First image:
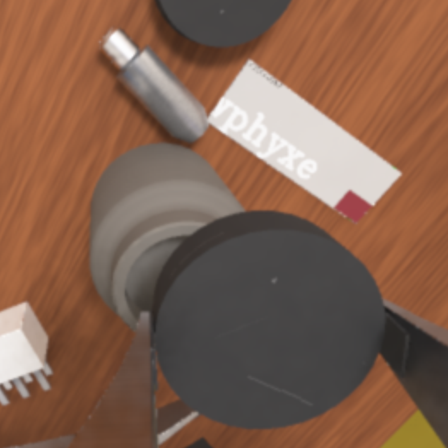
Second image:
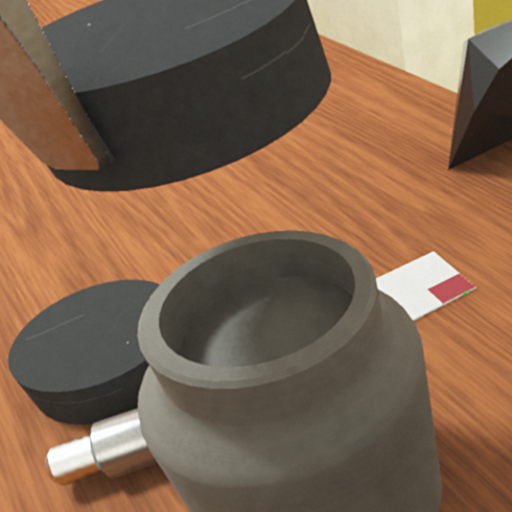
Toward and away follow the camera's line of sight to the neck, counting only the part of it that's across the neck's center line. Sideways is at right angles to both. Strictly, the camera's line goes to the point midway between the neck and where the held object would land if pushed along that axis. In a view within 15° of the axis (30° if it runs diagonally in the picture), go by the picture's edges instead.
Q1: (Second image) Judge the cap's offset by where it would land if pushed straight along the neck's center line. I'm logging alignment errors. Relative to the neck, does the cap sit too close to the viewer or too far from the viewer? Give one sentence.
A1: It sits too far from the viewer.
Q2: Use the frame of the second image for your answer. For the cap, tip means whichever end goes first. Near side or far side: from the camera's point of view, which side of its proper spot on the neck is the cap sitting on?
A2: Far side
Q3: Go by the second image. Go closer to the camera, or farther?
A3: Closer.
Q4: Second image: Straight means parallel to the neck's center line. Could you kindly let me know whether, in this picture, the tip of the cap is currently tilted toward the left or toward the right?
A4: The tip is tilted toward the right.
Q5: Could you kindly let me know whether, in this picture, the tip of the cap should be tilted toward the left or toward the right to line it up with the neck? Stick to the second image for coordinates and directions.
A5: The tip should be tilted toward the left.
